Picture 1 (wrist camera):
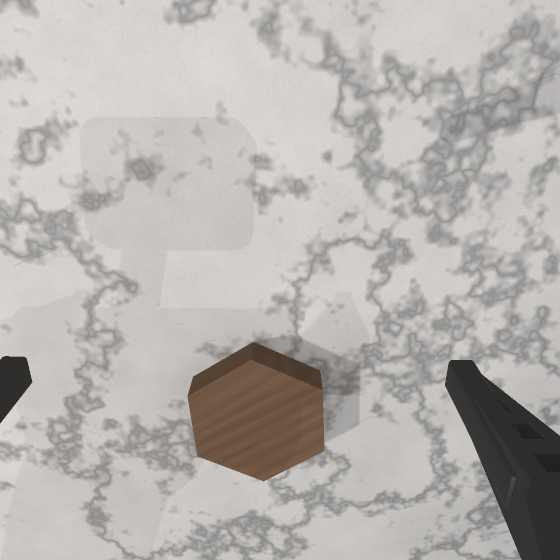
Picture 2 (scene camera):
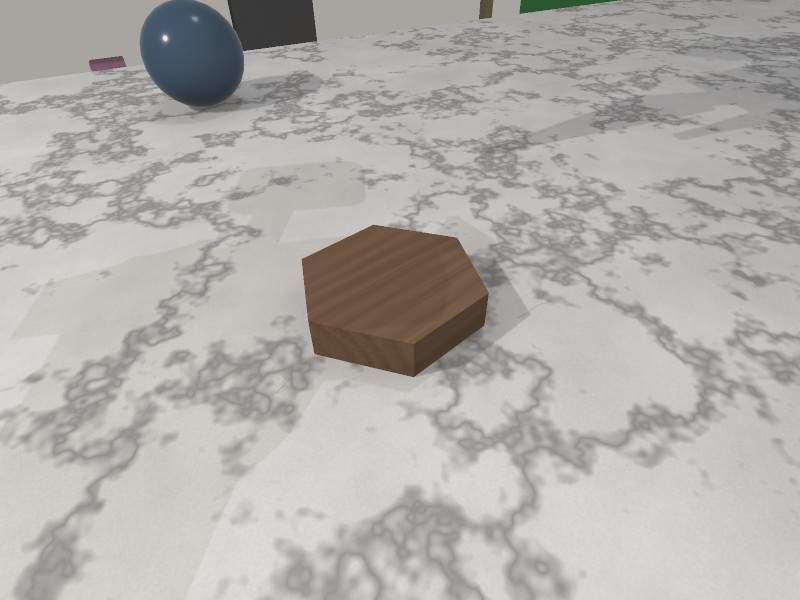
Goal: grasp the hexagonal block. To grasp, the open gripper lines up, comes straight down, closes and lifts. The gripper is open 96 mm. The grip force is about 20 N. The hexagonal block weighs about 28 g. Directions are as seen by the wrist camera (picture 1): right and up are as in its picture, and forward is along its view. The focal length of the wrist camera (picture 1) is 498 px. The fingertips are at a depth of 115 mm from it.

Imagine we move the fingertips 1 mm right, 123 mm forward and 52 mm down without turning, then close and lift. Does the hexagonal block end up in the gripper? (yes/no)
yes

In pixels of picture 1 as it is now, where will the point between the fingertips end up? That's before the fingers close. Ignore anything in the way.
[261, 432]

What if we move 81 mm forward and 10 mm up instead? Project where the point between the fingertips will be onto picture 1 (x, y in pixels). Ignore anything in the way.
[255, 307]

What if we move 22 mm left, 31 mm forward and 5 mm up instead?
[170, 333]

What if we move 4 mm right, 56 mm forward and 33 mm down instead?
[264, 437]

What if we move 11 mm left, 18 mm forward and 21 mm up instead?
[201, 278]

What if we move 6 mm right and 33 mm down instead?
[262, 512]

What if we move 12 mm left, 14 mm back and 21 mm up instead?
[174, 279]
